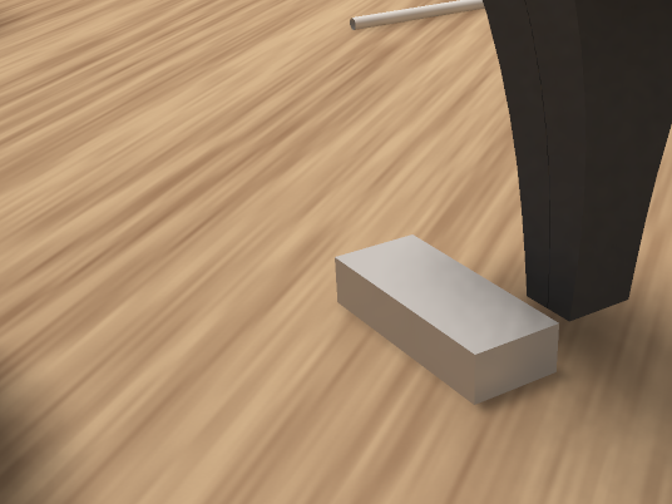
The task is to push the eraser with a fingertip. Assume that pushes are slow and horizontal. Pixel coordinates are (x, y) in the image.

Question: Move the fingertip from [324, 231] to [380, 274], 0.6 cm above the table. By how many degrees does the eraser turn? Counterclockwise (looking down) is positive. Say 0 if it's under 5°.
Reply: 0
